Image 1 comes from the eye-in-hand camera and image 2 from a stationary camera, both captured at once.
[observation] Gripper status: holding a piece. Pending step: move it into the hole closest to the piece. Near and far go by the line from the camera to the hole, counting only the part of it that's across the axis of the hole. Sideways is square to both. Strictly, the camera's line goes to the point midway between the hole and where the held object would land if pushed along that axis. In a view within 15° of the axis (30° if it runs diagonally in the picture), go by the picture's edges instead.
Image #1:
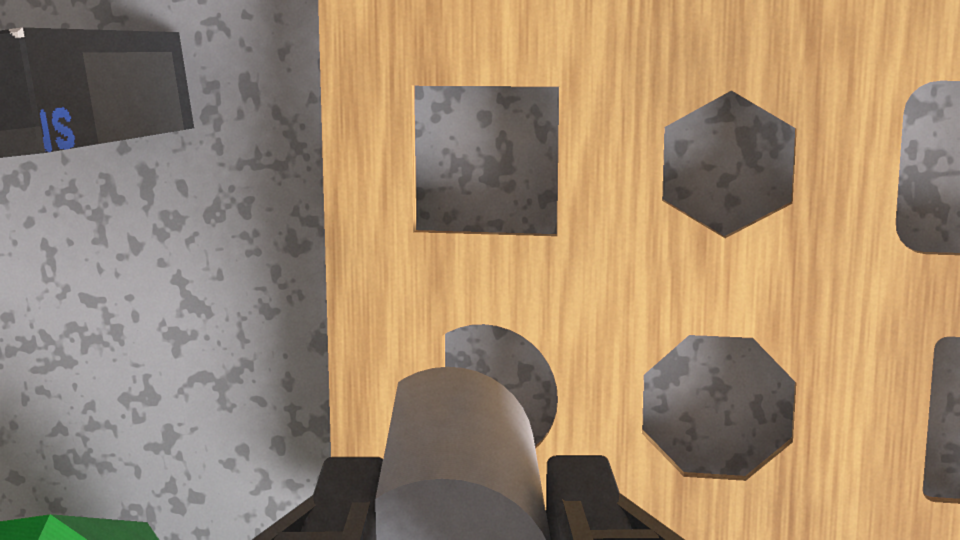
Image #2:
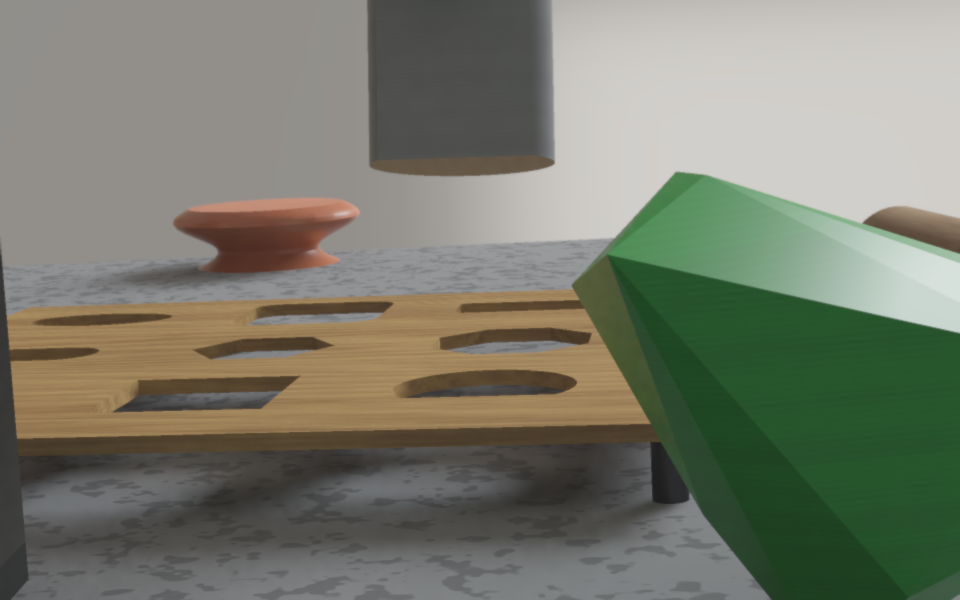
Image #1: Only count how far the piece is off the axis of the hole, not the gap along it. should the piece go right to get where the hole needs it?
yes

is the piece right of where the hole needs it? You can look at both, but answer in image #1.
no

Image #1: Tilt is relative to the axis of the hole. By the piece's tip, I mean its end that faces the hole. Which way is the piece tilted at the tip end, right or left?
Left

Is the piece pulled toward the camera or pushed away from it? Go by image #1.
pulled

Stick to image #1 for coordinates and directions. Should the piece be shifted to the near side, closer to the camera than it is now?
No

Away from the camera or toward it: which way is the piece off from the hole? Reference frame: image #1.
toward
